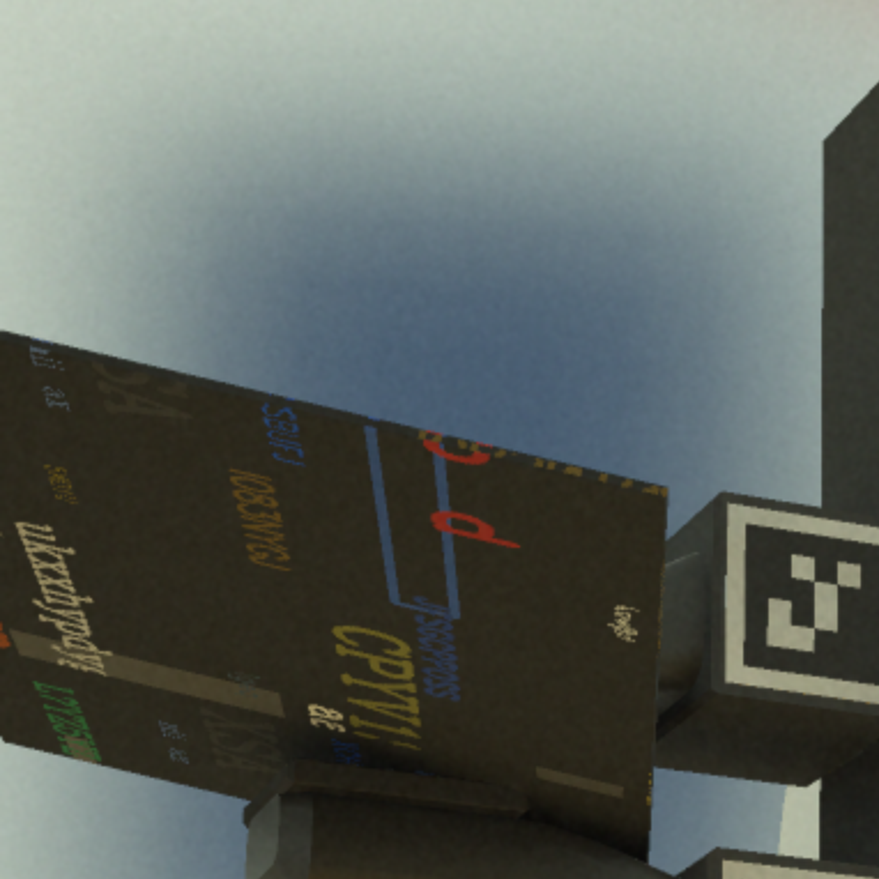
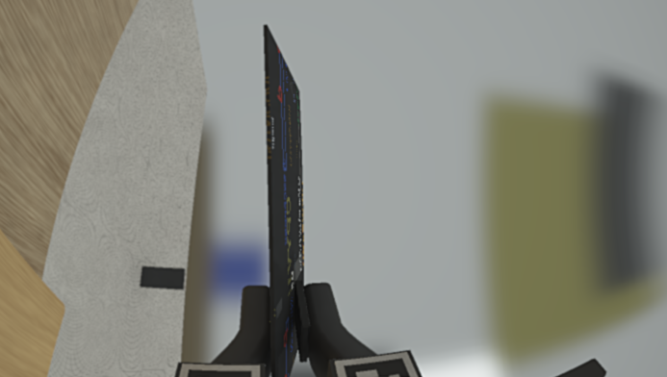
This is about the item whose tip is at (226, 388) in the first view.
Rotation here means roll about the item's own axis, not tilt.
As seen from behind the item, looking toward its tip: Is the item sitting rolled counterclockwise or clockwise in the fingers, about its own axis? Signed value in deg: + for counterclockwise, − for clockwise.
13
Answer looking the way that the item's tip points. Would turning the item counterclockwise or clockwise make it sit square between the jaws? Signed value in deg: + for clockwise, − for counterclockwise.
13
